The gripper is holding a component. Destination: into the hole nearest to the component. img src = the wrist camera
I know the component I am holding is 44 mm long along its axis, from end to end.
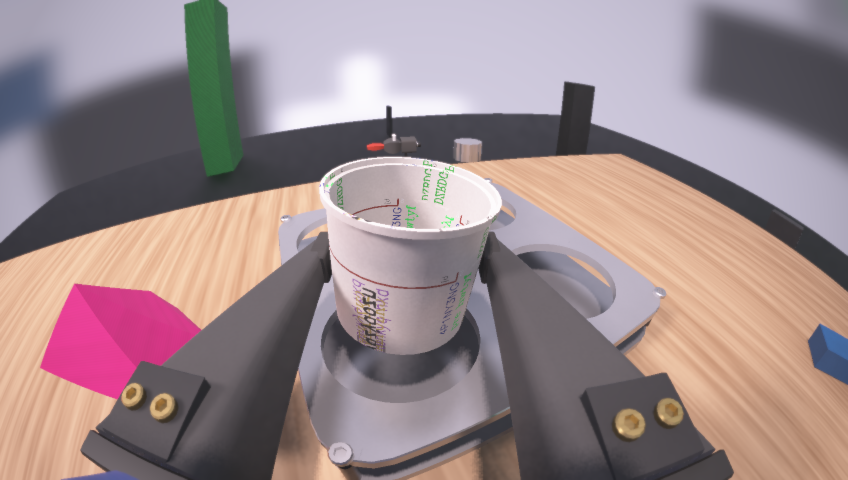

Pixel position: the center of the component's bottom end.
[400, 304]
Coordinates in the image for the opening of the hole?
[399, 334]
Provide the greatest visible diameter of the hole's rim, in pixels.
159 px
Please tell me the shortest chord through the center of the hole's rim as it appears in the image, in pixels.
118 px
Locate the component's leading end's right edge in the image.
[462, 304]
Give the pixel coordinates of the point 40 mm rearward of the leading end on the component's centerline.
[410, 198]
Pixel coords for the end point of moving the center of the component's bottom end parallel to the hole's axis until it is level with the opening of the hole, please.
[401, 314]
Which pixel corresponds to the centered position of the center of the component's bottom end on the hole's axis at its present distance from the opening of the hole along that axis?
[399, 324]
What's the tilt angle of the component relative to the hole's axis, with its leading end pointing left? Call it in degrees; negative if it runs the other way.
6
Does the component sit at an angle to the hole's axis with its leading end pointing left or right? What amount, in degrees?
left, 6 degrees
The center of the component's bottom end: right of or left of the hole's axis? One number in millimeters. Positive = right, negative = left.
0.8
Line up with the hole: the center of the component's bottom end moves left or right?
left
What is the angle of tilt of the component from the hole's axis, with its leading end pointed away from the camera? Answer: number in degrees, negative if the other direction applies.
1
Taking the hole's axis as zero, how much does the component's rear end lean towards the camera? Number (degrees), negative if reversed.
1
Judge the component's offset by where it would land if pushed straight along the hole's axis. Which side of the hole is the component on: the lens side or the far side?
the far side
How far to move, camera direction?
9.5 mm toward the camera.
